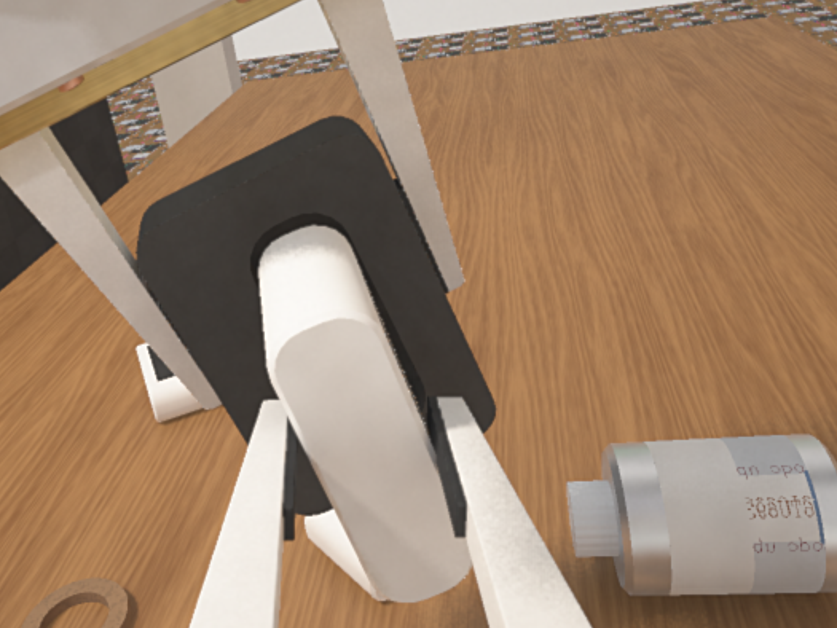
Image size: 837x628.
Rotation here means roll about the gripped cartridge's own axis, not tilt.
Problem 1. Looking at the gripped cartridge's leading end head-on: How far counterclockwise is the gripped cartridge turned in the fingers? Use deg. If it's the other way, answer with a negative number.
-22
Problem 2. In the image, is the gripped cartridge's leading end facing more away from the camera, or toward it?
away
